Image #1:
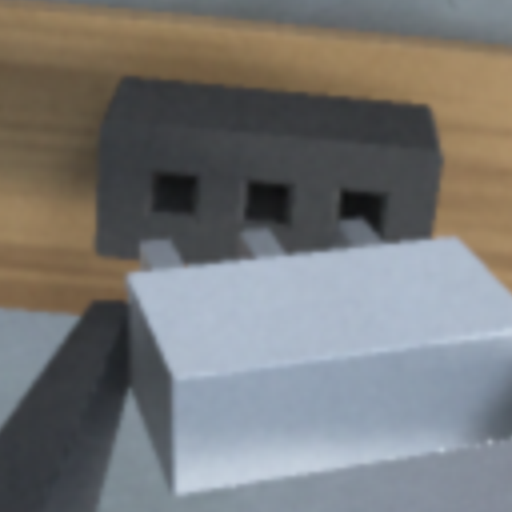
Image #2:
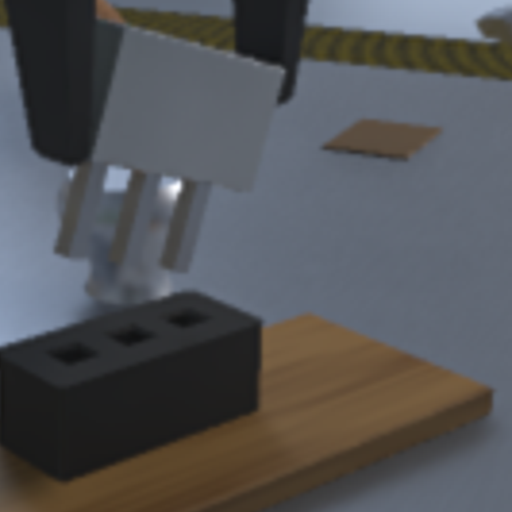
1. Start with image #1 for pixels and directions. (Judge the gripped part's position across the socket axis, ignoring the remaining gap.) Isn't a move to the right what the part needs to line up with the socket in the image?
Yes
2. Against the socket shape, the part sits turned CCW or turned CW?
CCW
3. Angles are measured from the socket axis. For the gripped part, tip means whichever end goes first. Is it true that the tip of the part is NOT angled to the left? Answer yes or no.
no
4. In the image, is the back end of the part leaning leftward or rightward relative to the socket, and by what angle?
Rightward, 19°
